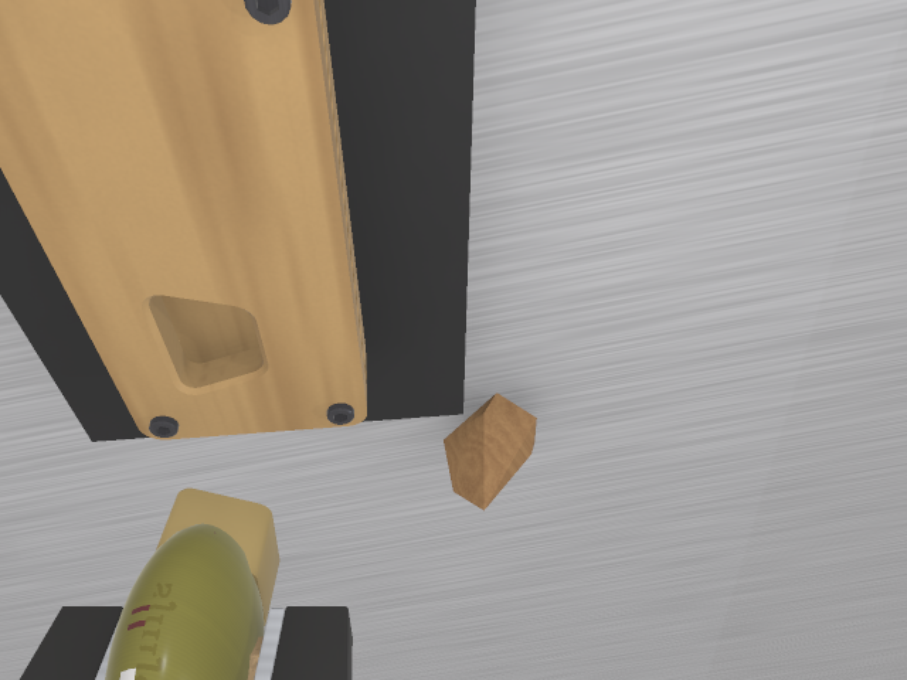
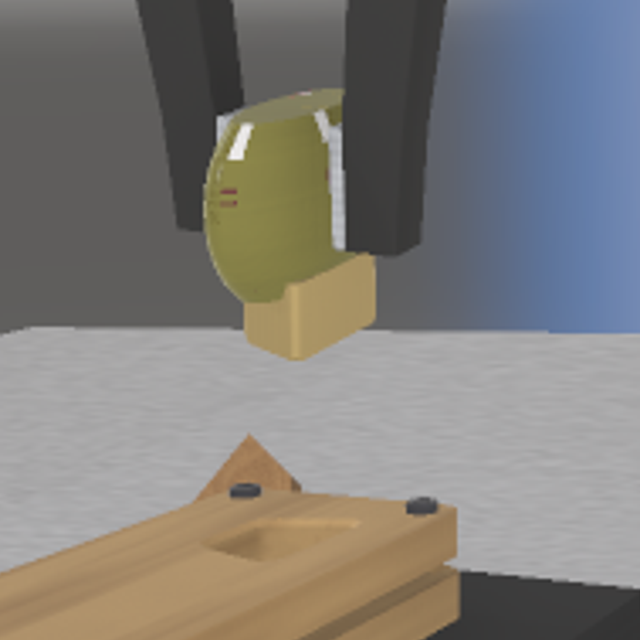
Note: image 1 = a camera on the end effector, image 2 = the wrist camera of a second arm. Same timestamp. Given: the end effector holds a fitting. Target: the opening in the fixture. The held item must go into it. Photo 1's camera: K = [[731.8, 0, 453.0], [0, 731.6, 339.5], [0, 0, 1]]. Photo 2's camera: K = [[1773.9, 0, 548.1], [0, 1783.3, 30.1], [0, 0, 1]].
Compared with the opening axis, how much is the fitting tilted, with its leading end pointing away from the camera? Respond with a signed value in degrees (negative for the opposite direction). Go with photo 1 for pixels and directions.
8
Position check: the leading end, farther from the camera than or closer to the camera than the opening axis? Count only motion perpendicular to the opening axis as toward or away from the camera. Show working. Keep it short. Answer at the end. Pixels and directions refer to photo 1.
Photo 1: leading end at (233, 532), opening at (211, 346)
Photo 2: leading end at (304, 334), opening at (273, 535)
Let g be the gap along the axis, d the offset away from photo 1's camera, and s the offset to the right in photo 1
s ≈ 8.2 mm
In photo 1 it looks 31.4 mm out along the axis: 0.75 g + 0.66 d - 0.03 s = 31.4
In photo 2 it looks 6.0 mm across the axis (right is positive): 0.78 d - 0.62 s = 6.0
Solving: g = 29.7 mm, d = 14.2 mm
Answer: Farther
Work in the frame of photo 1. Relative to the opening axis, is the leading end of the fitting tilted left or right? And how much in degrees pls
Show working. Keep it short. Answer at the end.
Leading end at (233, 532)
20 mm back along its center line: (202, 639)
If it were straight, that would be at (220, 649)
The difference has a component of 19.8 px left
At about 6.78 px/mm, that's 19.8 / 6.78 = 2.9 mm
Its rear end leans asin(2.9 / 20) = 8° that way, so its leading end points right
Answer: 8° right
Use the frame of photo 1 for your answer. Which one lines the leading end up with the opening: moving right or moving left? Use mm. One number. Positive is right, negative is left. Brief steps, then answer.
Leading end at (233, 532), opening at (211, 346)
Gap along the axis ≈ 29.7 mm
Pushed straight in, it lands at (248, 398)
Its miss has a component of 44.5 px right
Scale that way ≈ 5.4 px/mm
Offset = 44.5 / 5.4 = 8.2 mm
Answer: -8.2
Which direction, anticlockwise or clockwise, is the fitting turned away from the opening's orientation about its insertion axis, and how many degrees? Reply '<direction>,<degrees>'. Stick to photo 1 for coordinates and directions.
clockwise,2
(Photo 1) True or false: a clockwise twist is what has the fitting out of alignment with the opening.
True
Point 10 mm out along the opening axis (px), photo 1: (204, 388)
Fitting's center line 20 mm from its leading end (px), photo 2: (300, 220)
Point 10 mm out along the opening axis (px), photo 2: (272, 472)
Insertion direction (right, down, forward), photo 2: [0.03, 1.00, -0.03]
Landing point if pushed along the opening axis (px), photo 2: (309, 511)
